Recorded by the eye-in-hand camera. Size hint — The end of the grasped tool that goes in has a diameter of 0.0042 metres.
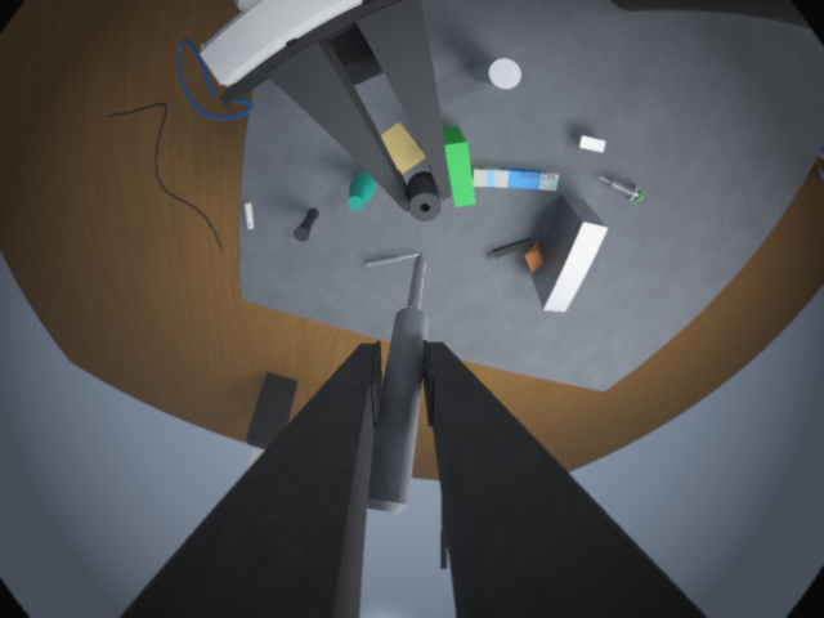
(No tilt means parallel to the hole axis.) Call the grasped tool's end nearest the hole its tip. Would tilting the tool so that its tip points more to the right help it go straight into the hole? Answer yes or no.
no
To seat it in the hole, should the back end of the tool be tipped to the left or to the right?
right
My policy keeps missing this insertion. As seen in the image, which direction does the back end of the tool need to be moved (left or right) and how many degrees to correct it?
Right, 5 degrees
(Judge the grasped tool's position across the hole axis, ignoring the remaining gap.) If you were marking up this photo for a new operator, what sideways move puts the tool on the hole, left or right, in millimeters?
Right, 2 mm
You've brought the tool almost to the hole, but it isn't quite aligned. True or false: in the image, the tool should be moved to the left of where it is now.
False
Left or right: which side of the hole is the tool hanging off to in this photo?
left
